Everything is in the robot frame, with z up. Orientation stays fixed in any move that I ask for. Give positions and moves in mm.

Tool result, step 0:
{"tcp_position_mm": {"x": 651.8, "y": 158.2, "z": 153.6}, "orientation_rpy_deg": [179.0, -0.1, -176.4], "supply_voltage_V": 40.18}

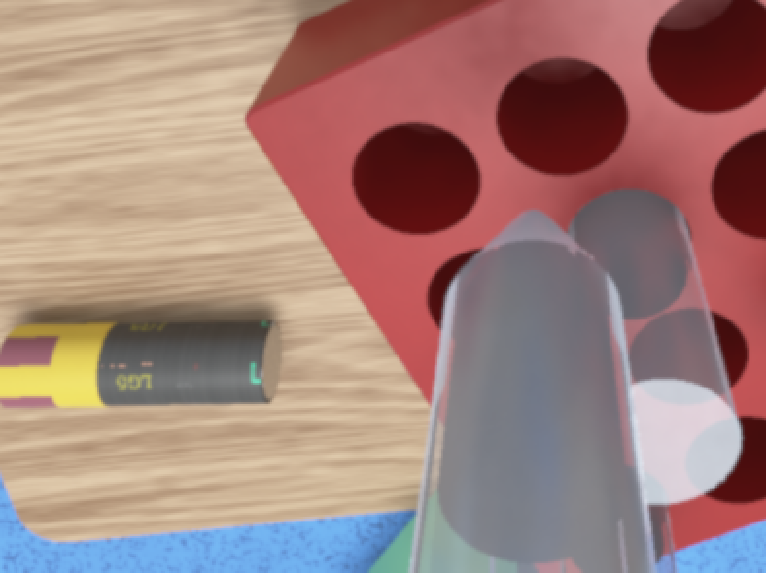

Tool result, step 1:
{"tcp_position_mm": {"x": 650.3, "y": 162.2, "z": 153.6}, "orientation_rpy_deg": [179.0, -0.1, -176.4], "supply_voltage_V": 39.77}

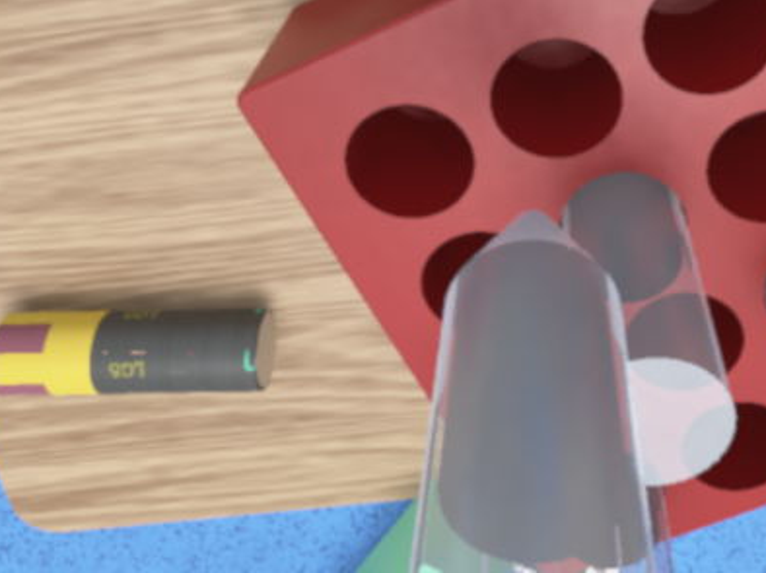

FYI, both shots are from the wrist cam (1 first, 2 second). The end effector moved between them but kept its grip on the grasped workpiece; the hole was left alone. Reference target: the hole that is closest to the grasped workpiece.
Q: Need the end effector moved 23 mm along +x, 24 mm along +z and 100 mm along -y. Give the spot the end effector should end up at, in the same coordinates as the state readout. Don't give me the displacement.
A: {"x": 673.3, "y": 62.2, "z": 177.6}
